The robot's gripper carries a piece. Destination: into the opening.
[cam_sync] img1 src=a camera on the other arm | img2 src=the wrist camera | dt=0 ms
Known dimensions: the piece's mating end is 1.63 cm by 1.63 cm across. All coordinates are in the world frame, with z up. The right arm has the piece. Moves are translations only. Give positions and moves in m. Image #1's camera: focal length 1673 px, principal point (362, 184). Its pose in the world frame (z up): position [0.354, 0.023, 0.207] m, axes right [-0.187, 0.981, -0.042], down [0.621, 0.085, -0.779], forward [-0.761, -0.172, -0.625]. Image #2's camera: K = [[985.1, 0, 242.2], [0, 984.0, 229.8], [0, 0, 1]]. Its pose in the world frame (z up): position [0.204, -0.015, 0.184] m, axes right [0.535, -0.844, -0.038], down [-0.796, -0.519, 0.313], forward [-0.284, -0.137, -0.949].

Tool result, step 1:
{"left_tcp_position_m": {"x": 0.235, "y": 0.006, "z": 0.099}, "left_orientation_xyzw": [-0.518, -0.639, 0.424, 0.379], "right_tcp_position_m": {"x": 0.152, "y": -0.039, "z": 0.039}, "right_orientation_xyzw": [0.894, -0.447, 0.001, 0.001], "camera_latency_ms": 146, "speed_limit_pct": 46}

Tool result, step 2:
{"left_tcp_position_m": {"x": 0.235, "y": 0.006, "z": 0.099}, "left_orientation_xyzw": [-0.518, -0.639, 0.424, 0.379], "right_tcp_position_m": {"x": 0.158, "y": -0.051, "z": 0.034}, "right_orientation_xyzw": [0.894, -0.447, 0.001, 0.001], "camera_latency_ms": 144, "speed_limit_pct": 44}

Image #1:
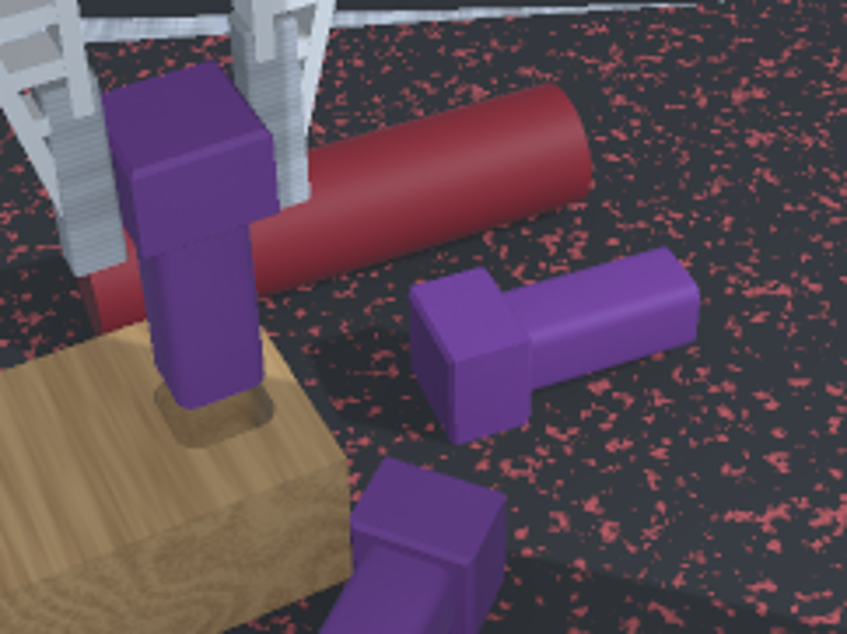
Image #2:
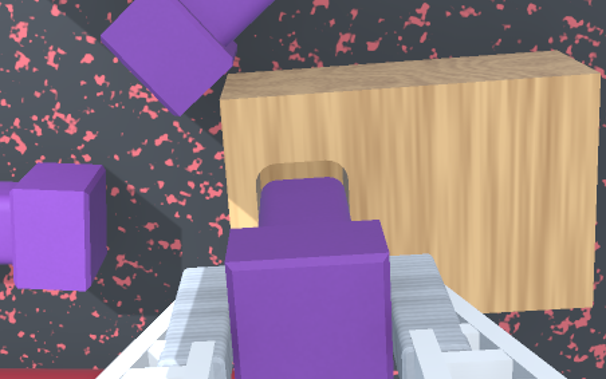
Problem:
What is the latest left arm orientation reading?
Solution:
[-0.518, -0.639, 0.424, 0.379]
